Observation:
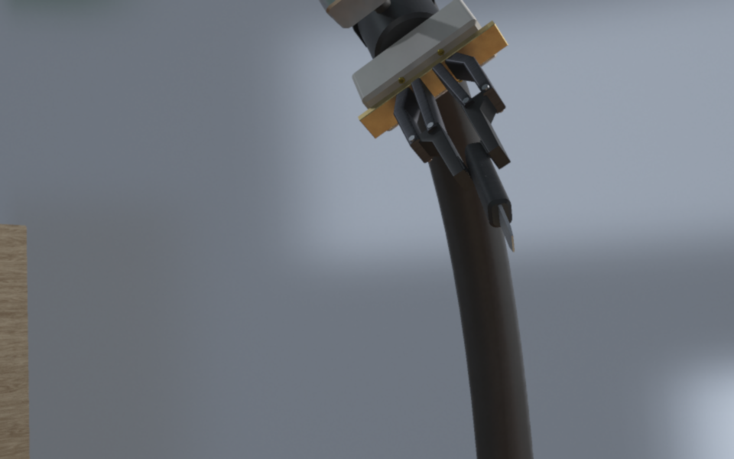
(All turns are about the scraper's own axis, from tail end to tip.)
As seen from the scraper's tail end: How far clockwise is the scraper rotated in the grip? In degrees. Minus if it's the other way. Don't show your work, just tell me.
-27
